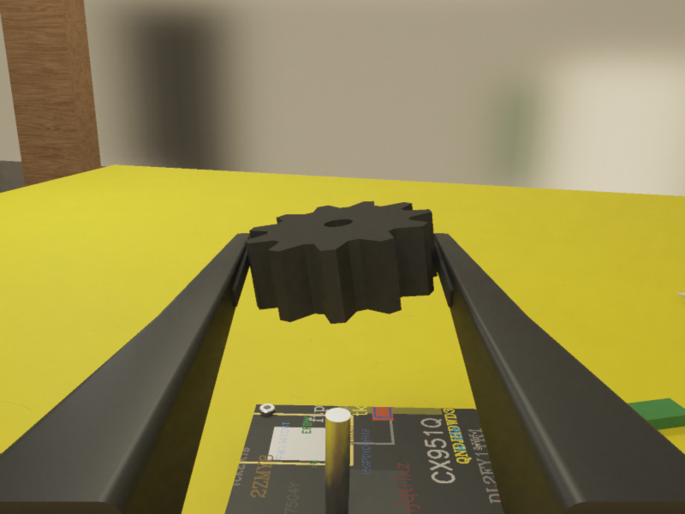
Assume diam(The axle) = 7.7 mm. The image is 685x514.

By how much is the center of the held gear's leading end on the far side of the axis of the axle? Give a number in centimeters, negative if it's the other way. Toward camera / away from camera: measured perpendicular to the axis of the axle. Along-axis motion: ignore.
0.47
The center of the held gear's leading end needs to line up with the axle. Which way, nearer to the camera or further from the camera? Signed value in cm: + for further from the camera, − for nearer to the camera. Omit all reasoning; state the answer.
-0.47
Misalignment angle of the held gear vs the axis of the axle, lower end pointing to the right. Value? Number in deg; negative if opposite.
8
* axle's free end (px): (338, 414)
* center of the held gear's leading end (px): (346, 286)
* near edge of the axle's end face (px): (337, 422)
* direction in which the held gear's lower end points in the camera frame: [0.13, 0.95, 0.28]
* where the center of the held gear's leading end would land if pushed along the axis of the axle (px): (344, 406)
